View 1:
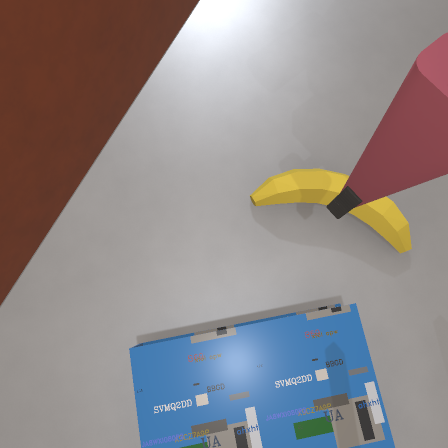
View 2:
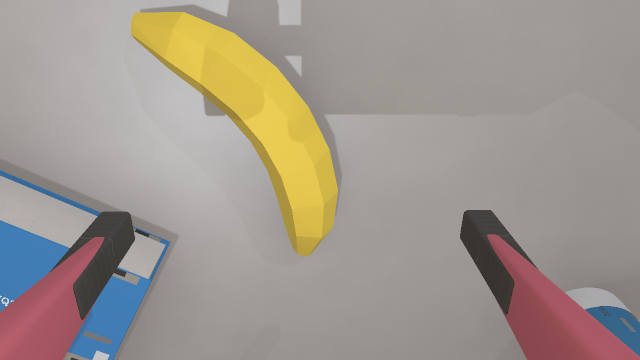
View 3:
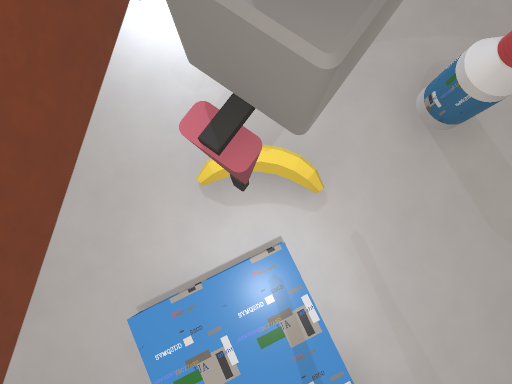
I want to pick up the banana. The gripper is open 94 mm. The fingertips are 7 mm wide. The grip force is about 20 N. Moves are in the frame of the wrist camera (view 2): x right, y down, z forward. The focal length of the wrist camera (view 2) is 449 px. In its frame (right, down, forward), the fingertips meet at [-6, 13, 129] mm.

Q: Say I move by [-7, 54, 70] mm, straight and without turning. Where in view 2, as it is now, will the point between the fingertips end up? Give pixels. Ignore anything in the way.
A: [290, 330]

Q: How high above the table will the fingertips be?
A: 38 mm

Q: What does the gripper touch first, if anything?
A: Nothing
